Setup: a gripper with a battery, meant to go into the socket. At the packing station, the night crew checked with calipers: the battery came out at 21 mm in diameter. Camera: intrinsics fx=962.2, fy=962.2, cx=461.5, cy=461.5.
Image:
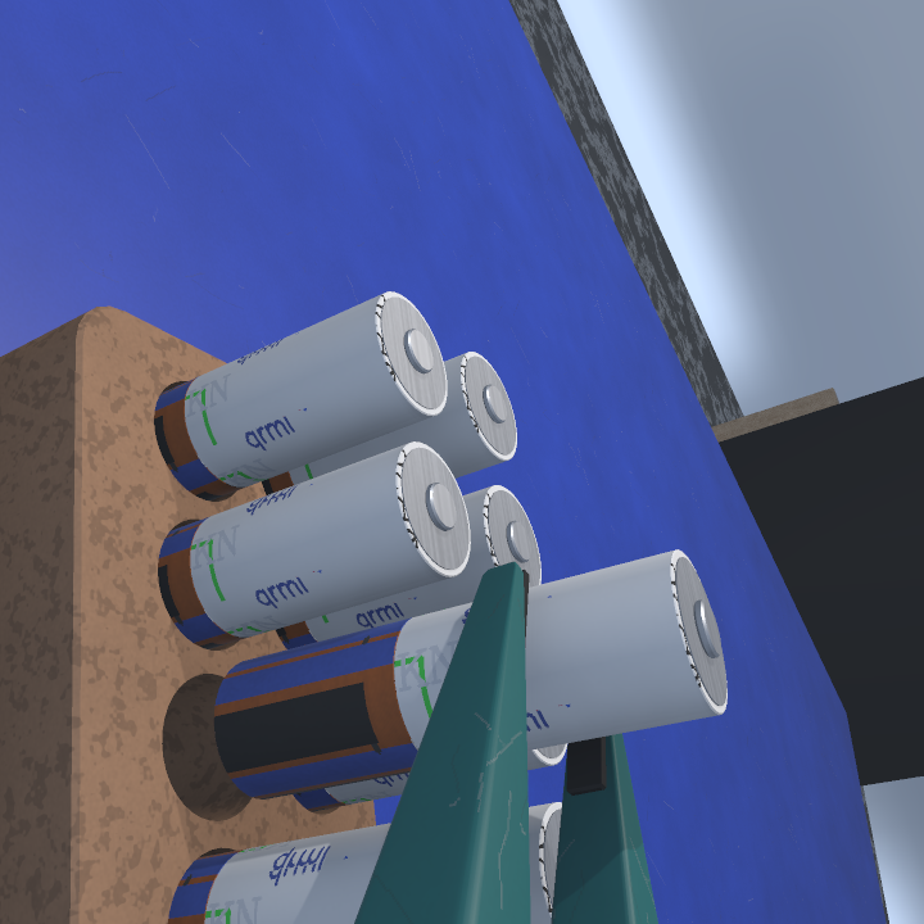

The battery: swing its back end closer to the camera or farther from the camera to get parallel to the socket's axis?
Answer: closer

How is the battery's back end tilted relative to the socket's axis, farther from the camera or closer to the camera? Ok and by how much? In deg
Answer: farther, 2°

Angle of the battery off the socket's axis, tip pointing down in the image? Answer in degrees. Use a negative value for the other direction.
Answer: -1

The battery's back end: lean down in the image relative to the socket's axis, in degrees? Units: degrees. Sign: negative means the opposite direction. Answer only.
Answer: +1
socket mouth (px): (215, 745)
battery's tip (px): (258, 728)
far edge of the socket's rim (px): (261, 734)
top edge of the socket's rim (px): (203, 674)
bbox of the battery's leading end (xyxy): [212, 660, 299, 799]
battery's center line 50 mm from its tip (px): (556, 662)
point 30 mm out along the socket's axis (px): (372, 707)
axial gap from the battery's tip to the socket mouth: 9.0 mm
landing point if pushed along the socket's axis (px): (213, 739)
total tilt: 2°
